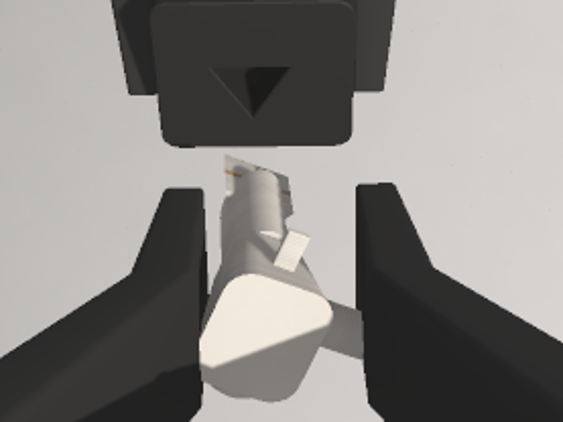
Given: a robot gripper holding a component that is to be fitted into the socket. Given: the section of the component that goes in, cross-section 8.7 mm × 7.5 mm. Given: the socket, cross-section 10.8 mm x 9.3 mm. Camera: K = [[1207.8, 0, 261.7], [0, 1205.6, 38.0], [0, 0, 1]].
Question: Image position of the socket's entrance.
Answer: (251, 85)
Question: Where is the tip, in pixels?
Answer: (248, 180)
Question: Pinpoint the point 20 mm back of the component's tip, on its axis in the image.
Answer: (255, 263)
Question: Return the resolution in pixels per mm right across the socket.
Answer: 7.2
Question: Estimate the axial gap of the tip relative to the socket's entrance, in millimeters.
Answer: 17.8
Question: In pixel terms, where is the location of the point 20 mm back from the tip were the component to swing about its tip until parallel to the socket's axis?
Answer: (244, 309)
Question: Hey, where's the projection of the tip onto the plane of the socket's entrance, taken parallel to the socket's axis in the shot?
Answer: (251, 86)
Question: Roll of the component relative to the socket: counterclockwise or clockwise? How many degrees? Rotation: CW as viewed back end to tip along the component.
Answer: 25° clockwise
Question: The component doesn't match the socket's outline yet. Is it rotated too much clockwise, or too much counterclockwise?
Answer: It's rotated too much clockwise.
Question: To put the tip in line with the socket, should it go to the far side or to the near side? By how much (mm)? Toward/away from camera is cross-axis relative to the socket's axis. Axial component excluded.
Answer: 0.1 mm to the near side
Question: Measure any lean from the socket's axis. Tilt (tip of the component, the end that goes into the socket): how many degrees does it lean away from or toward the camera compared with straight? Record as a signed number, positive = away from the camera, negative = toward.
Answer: 20°
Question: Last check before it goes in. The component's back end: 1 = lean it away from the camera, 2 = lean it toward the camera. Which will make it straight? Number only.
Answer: 1
